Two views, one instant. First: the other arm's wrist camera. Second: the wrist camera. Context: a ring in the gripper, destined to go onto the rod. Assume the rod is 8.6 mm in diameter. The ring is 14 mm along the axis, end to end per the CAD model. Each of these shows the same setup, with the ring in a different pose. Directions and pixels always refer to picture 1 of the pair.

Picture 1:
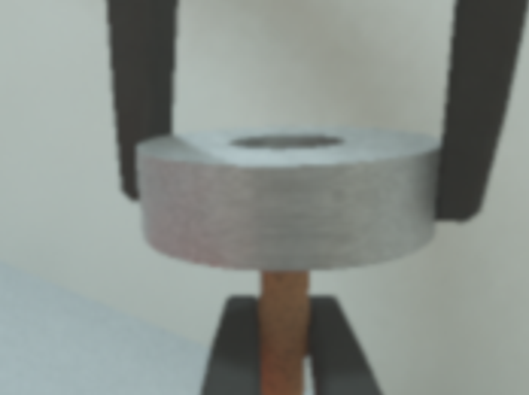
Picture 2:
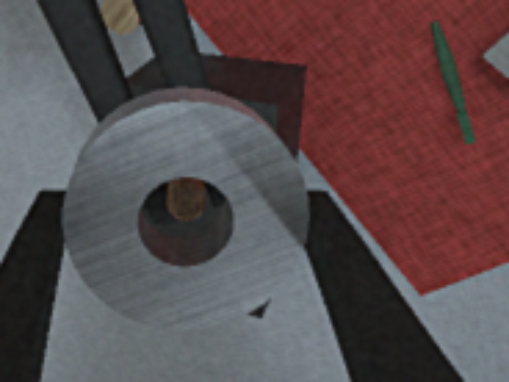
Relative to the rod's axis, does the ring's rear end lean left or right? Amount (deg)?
left, 2 deg
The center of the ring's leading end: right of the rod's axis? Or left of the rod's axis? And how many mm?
0 mm
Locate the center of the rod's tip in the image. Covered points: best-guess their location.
x=285, y=250
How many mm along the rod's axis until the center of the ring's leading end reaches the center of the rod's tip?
5 mm

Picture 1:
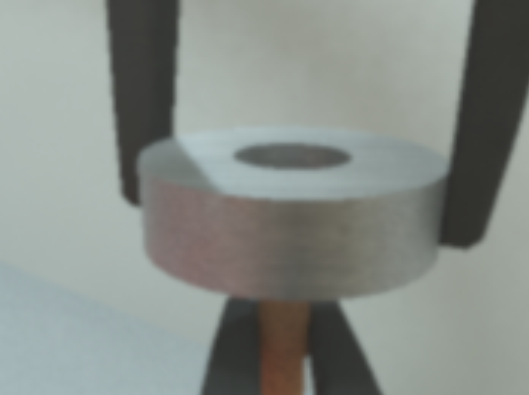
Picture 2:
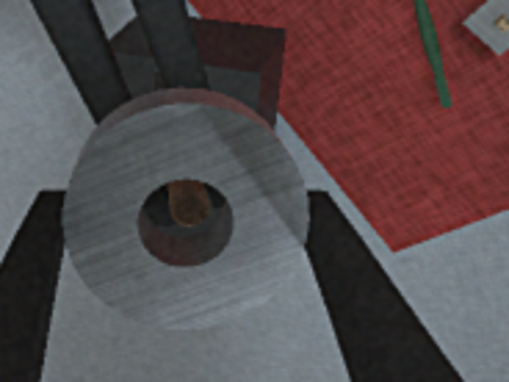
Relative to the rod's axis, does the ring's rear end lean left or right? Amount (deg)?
0 deg
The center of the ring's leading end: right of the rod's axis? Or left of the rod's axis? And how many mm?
right, 1 mm
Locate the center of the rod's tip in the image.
x=285, y=250
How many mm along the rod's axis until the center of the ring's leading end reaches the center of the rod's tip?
3 mm

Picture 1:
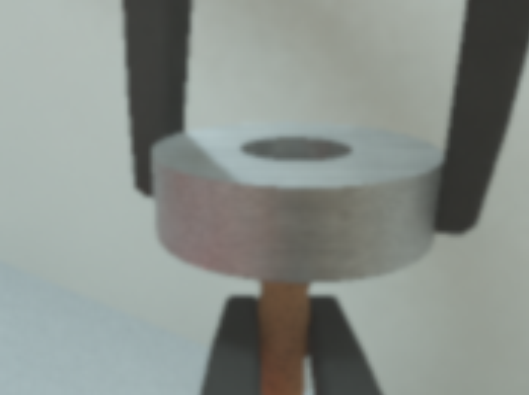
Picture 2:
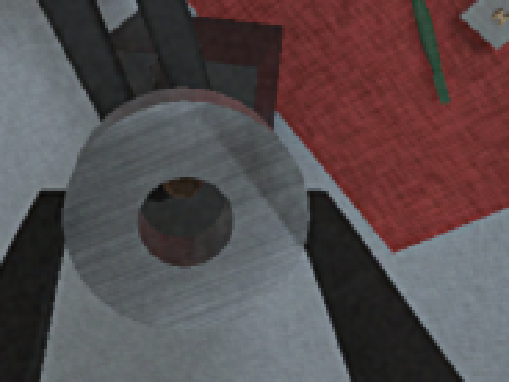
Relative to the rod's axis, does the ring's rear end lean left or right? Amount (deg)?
0 deg
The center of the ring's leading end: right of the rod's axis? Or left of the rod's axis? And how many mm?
right, 1 mm
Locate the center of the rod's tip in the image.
x=285, y=250
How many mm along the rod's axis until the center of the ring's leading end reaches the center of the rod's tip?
3 mm

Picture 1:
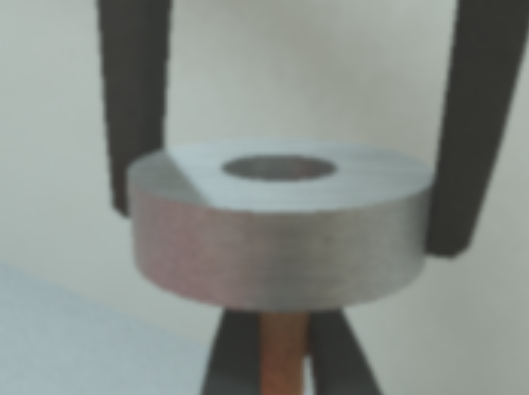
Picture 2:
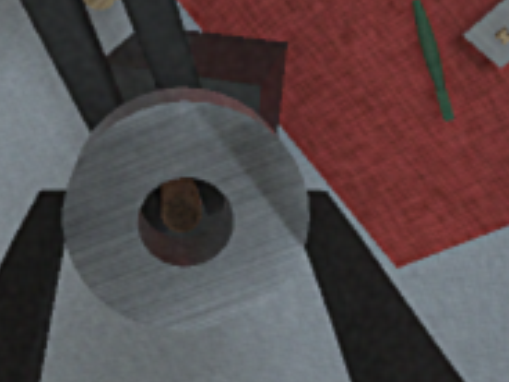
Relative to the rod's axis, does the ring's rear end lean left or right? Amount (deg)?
0 deg
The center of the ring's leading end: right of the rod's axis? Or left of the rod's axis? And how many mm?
left, 1 mm
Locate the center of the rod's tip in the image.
x=285, y=250
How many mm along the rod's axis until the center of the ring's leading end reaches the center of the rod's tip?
1 mm
